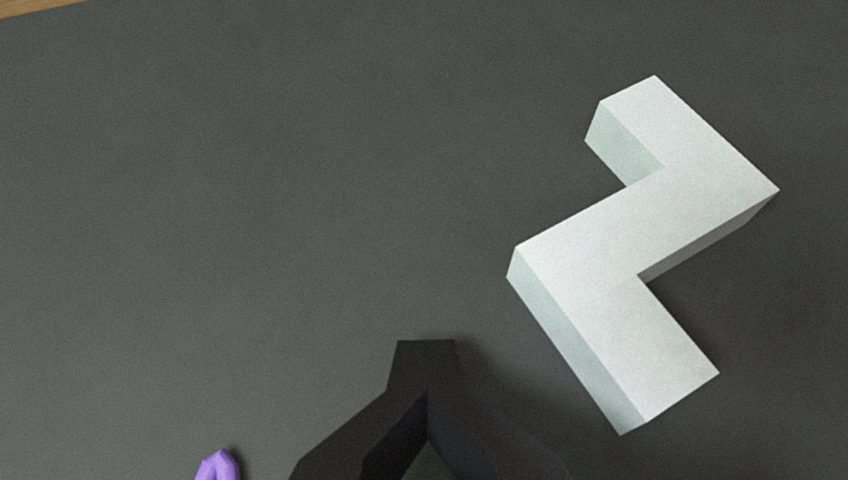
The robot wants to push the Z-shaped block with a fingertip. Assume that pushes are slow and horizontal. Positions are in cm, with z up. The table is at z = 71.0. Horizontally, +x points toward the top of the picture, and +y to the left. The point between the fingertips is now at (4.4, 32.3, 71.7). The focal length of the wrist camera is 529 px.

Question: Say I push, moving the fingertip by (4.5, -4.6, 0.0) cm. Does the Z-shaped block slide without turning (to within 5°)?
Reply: No.

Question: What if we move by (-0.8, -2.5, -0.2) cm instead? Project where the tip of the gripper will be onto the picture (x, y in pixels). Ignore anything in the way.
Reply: (510, 391)
